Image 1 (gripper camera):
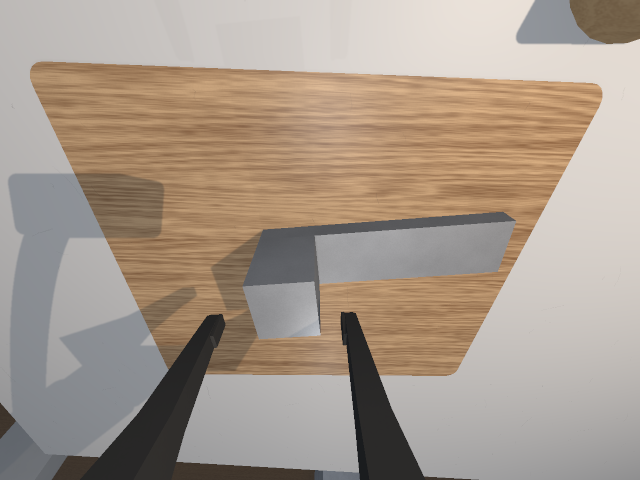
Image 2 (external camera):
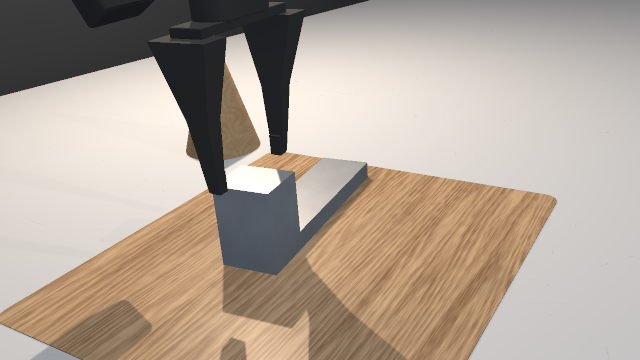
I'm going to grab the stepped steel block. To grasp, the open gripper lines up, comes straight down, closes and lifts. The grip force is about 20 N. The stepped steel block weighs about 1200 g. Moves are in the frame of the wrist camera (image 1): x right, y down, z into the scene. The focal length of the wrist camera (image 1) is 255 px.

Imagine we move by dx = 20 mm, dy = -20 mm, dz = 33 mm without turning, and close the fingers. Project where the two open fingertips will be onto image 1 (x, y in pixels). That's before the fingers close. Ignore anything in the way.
[274, 272] and [367, 270]

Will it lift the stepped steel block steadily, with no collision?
No
